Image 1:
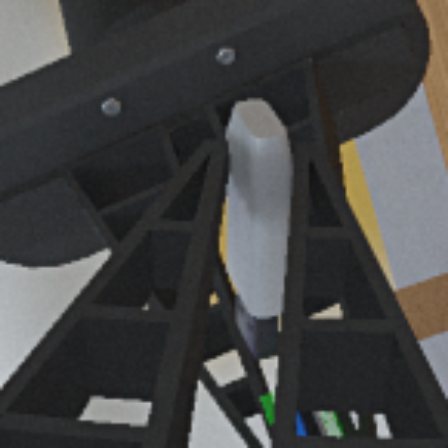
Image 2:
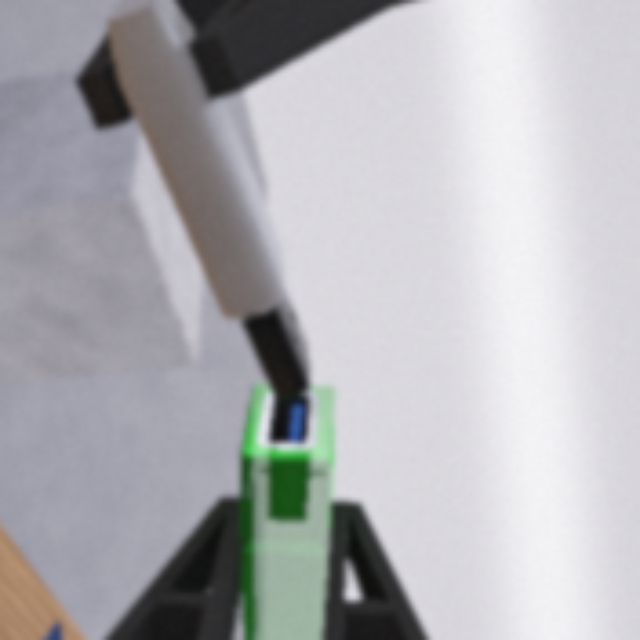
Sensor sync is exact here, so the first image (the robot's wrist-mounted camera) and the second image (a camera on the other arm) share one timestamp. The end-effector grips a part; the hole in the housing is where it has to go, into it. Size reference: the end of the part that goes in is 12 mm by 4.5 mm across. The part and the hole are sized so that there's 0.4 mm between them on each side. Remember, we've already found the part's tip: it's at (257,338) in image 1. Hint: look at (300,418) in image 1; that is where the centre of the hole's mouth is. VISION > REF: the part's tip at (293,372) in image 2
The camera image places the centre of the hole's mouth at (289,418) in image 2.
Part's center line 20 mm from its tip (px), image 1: (258,253)
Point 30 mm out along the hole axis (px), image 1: (244,315)
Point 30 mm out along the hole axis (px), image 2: (290,204)
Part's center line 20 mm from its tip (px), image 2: (230,225)
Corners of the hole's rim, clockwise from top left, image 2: (273,394), (312,395), (307,445), (266,443)
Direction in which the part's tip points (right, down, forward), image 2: [0.36, 0.83, 0.42]
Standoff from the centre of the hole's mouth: 13.0 mm
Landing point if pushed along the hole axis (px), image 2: (292,464)
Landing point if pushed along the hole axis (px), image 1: (279,380)
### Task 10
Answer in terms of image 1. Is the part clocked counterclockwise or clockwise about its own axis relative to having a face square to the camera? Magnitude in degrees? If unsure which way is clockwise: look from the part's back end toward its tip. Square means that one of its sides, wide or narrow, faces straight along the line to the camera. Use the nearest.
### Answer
18.7° counterclockwise
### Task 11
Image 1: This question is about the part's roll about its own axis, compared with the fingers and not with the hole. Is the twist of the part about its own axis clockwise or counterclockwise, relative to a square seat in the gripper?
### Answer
Counterclockwise
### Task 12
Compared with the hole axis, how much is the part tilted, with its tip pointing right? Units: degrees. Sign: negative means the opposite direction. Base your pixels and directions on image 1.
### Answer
-20.8
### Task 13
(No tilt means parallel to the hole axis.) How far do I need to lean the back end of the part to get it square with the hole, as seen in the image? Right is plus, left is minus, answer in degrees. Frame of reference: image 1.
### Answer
-20.8°
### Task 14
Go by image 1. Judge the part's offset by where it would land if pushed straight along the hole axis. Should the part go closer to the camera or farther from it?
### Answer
Closer
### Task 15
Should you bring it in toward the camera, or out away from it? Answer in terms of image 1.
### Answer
In toward the camera
